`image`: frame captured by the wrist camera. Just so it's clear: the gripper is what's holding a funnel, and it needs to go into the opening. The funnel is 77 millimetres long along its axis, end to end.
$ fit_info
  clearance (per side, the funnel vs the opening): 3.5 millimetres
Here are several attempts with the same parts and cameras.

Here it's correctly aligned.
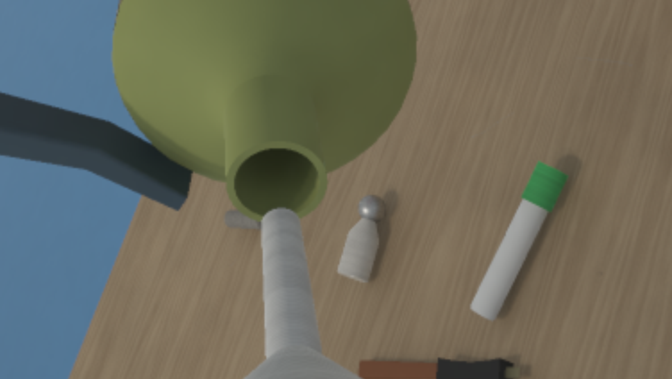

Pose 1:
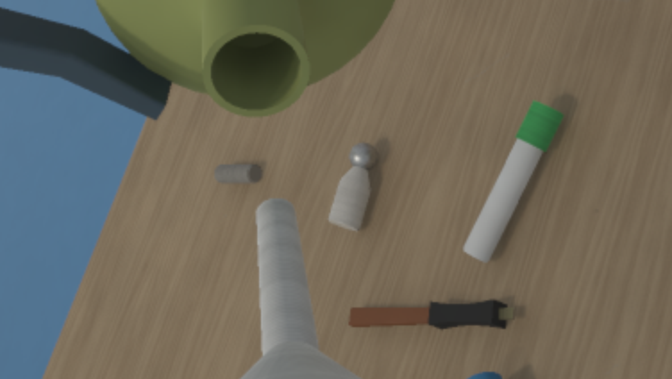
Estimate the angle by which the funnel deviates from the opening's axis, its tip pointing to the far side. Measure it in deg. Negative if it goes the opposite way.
-1.6
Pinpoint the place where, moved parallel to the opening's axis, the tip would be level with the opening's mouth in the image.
[271, 170]

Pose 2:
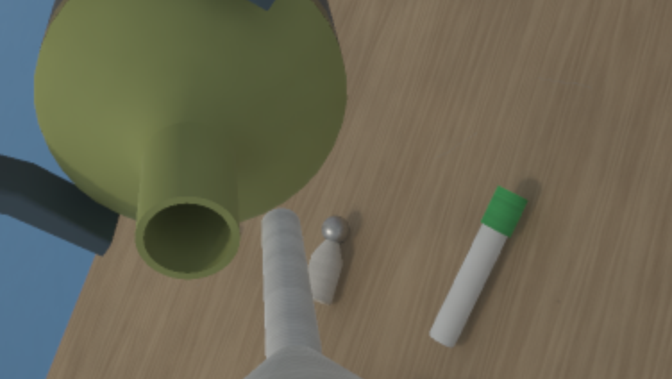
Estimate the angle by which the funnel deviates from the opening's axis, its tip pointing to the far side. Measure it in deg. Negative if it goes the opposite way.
0.0
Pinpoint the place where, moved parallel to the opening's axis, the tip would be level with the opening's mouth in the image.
[279, 216]

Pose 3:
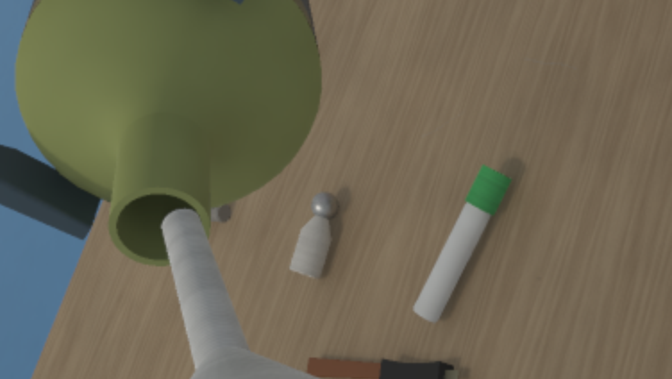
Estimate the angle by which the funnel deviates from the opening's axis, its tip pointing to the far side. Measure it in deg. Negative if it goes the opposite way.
1.3
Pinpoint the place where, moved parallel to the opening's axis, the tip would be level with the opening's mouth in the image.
[182, 193]

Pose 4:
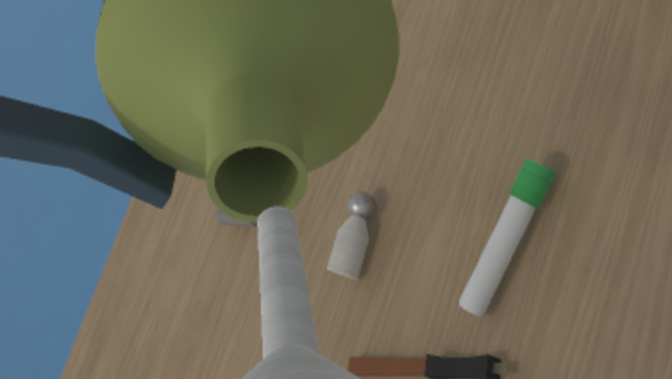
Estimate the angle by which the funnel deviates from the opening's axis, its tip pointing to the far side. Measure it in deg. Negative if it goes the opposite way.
-0.2
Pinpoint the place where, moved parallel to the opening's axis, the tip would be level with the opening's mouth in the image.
[272, 179]

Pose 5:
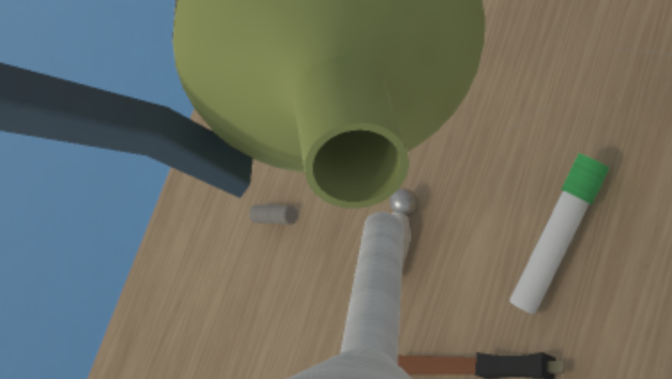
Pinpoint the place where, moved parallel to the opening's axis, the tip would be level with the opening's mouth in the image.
[374, 190]

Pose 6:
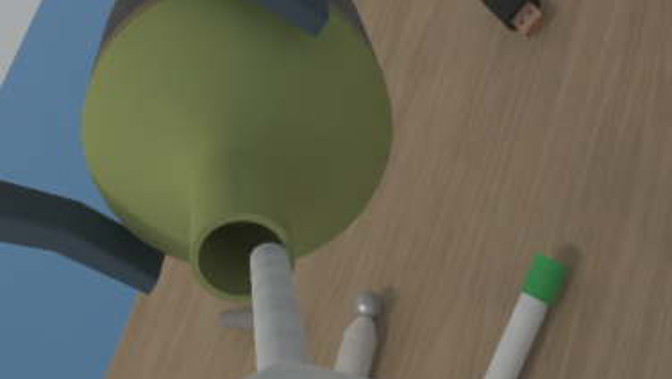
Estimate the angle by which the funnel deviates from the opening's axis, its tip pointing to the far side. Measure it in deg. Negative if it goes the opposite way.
1.7
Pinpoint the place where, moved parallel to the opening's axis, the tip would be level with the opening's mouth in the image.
[269, 258]

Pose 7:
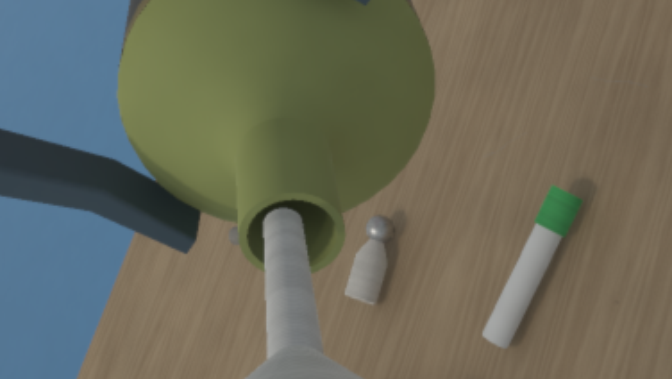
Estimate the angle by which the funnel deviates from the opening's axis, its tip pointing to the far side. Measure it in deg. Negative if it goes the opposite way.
0.0
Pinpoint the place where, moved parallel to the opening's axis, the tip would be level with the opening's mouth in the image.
[282, 223]
